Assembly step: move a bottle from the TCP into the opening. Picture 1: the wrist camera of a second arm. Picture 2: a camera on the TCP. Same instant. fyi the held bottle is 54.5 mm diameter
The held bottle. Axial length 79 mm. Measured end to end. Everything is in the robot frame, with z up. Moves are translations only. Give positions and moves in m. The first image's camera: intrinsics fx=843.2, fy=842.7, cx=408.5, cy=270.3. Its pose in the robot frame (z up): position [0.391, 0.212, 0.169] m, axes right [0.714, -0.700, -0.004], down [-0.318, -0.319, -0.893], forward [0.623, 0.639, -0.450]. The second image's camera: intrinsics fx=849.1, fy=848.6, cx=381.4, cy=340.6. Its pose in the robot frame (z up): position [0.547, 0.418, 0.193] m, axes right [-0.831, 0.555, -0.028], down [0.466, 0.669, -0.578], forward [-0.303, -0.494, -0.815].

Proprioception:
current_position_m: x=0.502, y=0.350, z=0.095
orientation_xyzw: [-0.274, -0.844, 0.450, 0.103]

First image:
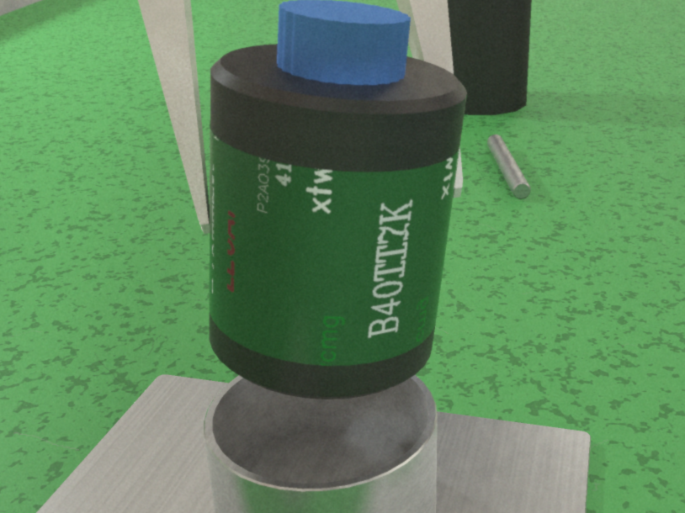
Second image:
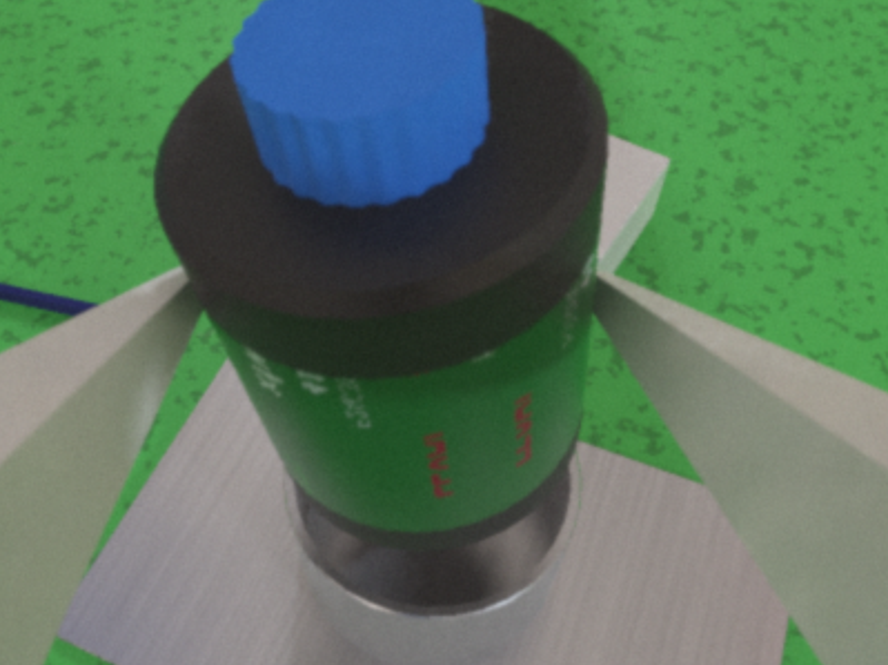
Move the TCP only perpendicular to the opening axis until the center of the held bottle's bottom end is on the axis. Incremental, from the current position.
x=-0.001, y=0.001, z=0.000
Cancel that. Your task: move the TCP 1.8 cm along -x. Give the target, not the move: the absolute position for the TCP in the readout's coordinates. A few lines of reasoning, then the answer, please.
Now at x=0.502, y=0.350, z=0.095
Move by x=-0.018, y=0.000, z=0.000
x: 0.502 - 0.018 = 0.484
y: 0.350 + 0.000 = 0.350
z: 0.095 + 0.000 = 0.095
So: x=0.484, y=0.350, z=0.095
